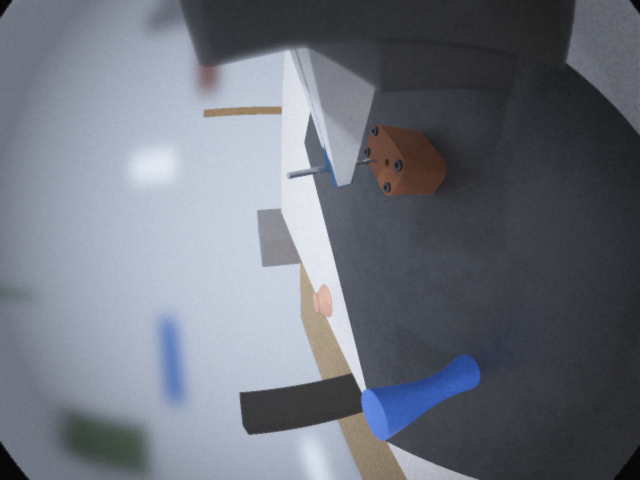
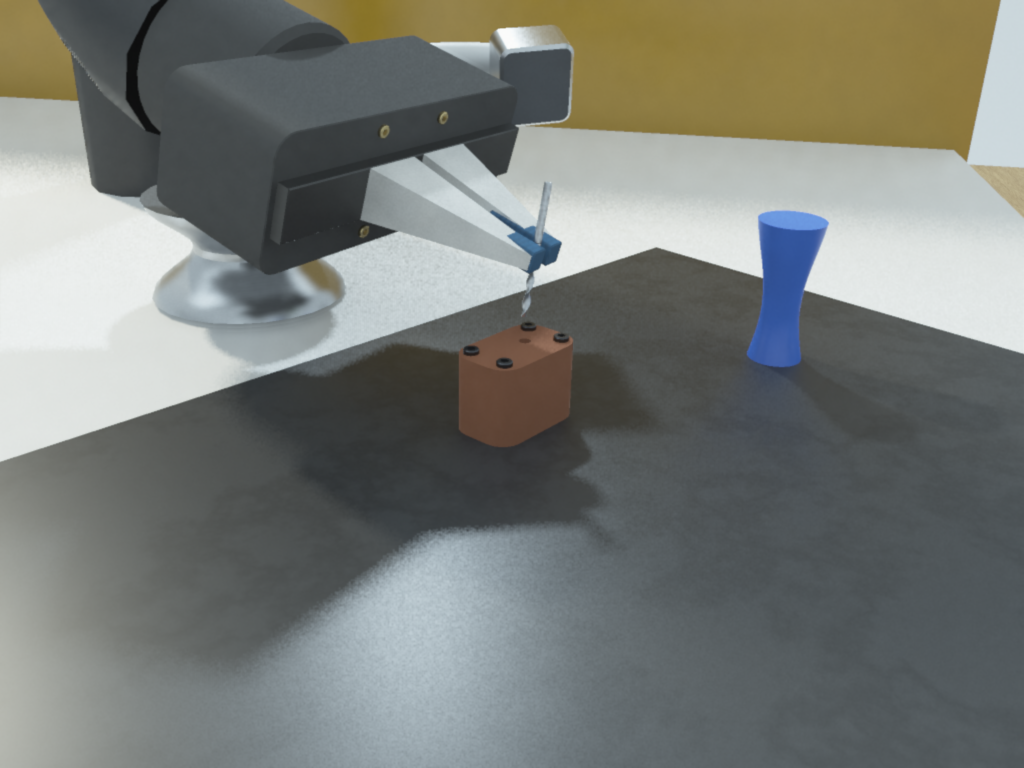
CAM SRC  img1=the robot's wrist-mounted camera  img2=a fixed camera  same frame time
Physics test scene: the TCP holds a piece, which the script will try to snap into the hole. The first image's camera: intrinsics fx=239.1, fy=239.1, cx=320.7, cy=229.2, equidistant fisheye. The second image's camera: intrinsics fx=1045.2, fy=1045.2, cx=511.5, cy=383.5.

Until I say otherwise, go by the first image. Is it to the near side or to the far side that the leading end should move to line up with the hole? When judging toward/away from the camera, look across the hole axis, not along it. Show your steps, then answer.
The first image: leading end at (375, 160), hole at (387, 162)
The second image: leading end at (523, 316), hole at (524, 340)
Let g be the gap along the axis, d the offset away from the first image's camera, and s the offset downward in the first image
s ≈ -0.7 mm
In the first image it looks 6.1 mm out along the axis: 0.85 g + 0.53 d = 6.1
In the second image it looks 8.8 mm out along the axis: 0.92 g - 0.39 d - 0.01 s = 8.8
Solving: g = 8.6 mm, d = -2.3 mm
Final answer: Far side

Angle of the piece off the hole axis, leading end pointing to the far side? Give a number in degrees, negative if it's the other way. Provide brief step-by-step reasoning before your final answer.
If it were straight, the piece would be seen about 61° from end-on
It's seen about 48° from end-on
Its back end leans 61 - 48 = 13° to the near side, so its leading end points to the far side
Final answer: 13

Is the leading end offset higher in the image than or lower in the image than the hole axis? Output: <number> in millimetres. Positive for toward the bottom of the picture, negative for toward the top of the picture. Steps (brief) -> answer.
Leading end at (375, 160), hole at (387, 162)
Gap along the axis ≈ 8.6 mm
Pushed straight in, it lands at (389, 161)
Its miss has a component of 1.4 px toward the top of the picture
Scale that way ≈ 1.82 px/mm
Offset = 1.4 / 1.82 = 0.8 mm
Final answer: -0.8
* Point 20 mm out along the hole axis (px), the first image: (353, 161)
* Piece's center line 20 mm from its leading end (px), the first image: (344, 165)
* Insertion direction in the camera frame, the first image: [0.96, -0.07, 0.27]
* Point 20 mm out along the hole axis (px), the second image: (526, 289)
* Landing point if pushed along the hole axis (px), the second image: (522, 338)

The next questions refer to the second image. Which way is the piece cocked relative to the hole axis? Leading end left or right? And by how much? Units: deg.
9° left

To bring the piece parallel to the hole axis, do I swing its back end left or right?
Left

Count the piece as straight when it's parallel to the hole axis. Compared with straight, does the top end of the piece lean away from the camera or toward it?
away
